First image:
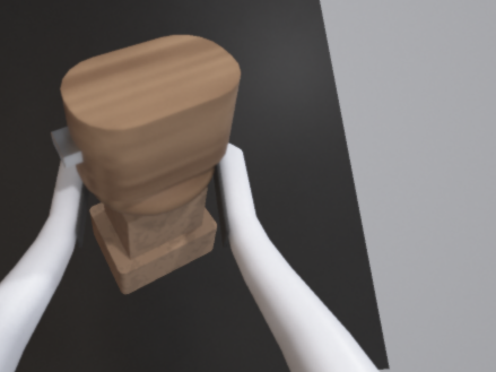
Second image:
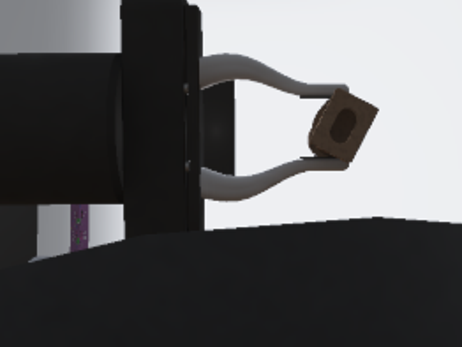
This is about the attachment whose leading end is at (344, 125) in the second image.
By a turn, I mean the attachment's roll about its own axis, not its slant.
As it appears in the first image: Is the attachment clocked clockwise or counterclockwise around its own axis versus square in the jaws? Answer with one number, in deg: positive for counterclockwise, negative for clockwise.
28

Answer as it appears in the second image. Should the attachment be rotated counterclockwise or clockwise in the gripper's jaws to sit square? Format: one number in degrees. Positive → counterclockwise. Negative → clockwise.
28

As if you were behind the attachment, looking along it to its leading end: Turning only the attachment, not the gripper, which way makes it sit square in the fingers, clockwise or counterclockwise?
Clockwise
